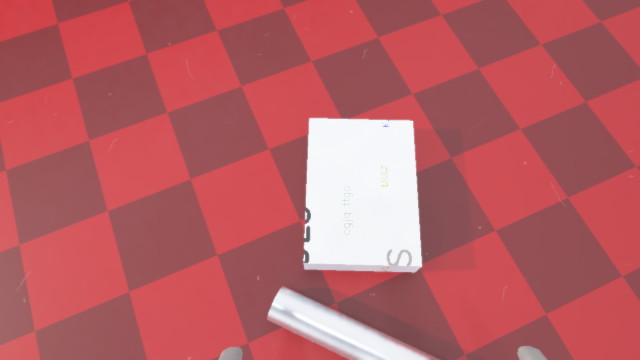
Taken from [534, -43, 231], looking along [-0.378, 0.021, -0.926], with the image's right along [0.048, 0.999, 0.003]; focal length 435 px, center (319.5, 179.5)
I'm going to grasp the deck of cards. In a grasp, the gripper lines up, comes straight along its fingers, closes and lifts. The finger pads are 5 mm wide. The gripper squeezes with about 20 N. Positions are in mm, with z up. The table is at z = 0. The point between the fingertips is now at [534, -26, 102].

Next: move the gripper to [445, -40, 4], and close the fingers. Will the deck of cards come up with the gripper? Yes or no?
No

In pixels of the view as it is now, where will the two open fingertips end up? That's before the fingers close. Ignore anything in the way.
[248, 186] and [384, 185]

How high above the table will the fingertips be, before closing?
4 mm

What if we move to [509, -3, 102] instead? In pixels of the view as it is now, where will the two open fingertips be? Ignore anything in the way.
[321, 258] and [575, 257]

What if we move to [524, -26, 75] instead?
[255, 323] and [478, 322]

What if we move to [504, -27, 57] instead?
[259, 274] and [451, 273]

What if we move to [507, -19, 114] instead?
[263, 244] and [541, 243]

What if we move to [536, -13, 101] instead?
[289, 359] and [563, 358]

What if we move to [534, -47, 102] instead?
[165, 356] and [442, 355]
